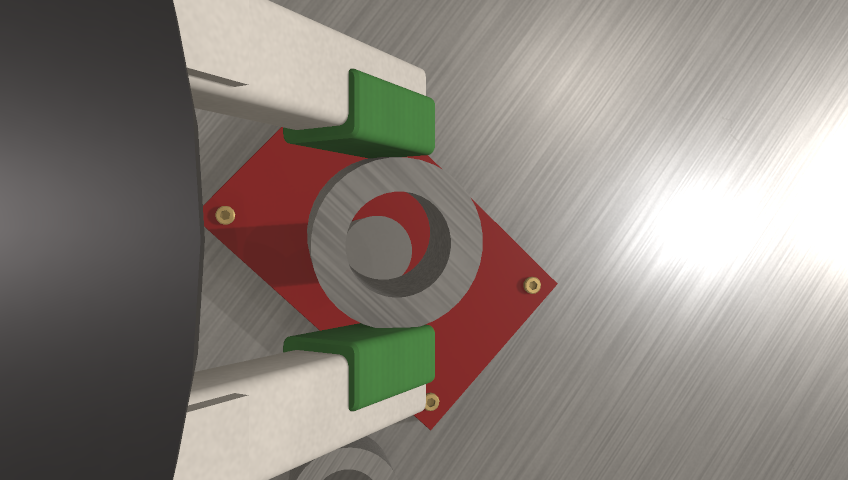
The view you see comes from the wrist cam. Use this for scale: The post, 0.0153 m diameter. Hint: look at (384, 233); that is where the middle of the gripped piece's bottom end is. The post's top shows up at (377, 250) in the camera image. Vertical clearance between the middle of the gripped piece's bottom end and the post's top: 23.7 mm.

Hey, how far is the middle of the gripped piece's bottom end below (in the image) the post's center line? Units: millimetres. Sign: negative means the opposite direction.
-3.5
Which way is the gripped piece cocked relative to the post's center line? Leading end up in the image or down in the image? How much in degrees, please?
Up, 7°
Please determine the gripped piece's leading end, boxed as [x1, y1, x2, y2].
[307, 157, 457, 307]
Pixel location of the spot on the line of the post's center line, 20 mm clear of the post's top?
(392, 252)
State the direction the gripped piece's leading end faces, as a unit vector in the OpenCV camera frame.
[-0.21, -0.13, 0.97]
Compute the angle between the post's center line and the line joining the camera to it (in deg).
8°
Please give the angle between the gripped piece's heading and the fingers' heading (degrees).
43°
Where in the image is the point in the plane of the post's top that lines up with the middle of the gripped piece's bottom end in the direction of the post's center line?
(367, 234)
